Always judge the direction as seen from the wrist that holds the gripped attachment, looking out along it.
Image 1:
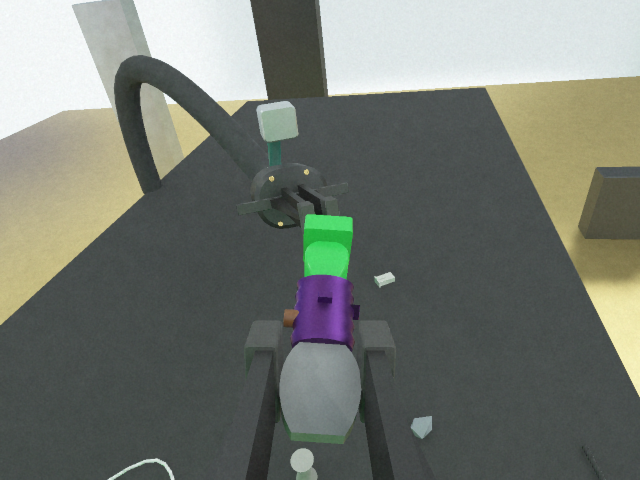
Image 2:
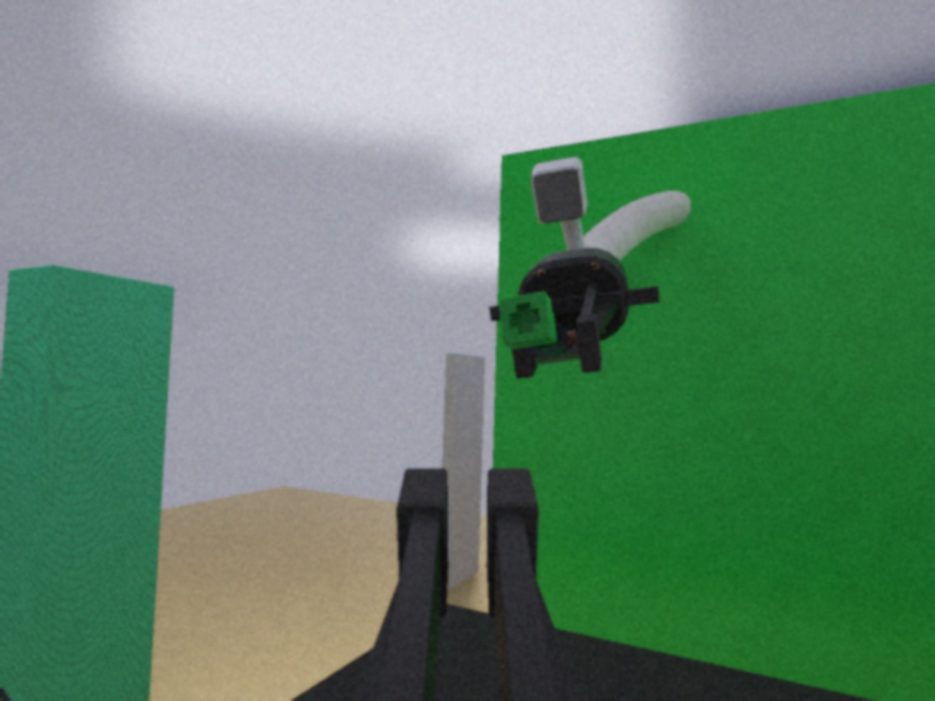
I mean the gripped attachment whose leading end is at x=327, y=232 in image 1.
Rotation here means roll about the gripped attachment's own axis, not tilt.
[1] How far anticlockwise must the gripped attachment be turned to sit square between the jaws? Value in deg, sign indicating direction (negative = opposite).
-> 3
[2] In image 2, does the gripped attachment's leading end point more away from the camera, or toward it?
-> Toward
